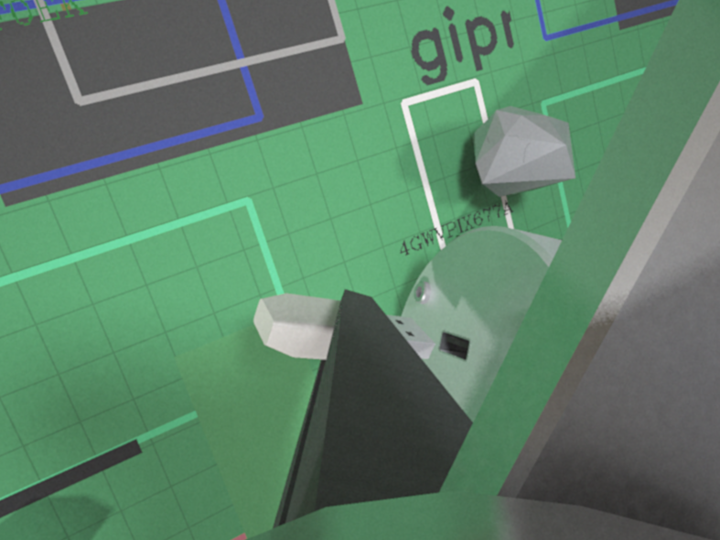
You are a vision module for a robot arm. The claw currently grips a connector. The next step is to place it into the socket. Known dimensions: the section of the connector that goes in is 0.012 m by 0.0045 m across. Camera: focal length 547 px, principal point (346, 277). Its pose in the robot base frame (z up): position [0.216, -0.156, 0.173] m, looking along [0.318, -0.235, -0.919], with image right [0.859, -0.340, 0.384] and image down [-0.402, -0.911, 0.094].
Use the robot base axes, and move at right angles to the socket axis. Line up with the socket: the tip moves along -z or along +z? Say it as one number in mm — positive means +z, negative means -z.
-3
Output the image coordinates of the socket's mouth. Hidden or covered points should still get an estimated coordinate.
(454, 345)
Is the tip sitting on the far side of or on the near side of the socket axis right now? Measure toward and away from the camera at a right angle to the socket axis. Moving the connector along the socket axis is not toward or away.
Near side
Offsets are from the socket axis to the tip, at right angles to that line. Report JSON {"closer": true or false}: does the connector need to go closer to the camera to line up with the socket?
{"closer": false}
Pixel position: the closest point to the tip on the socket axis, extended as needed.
(413, 340)
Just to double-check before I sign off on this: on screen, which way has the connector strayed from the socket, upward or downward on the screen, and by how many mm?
Upward, 1 mm
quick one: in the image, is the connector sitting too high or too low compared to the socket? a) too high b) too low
a
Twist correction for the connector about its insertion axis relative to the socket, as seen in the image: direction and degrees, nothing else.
counterclockwise 21.1°
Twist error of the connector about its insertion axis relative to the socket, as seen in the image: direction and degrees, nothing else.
clockwise 21.1°
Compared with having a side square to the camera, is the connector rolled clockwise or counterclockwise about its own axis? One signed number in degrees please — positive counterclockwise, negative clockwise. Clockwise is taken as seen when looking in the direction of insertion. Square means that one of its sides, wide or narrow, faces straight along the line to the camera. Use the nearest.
-29.2
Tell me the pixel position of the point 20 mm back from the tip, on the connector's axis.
(350, 330)
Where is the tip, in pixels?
(419, 337)
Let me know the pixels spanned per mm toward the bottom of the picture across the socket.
3.9
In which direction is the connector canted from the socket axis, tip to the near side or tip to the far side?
Far side
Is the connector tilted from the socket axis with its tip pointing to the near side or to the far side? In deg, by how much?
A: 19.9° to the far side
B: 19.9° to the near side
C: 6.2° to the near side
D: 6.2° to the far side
D
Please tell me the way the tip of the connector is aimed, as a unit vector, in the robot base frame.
[0.84, -0.53, -0.11]
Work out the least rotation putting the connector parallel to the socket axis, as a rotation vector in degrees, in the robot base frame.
[-3, -5, 0]
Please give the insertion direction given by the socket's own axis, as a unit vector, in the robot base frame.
[0.84, -0.54, 0.00]
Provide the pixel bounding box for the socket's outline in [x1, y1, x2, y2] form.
[439, 331, 470, 360]
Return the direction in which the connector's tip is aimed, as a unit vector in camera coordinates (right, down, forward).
[0.86, 0.14, 0.49]
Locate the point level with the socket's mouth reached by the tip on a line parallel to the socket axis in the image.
(460, 343)
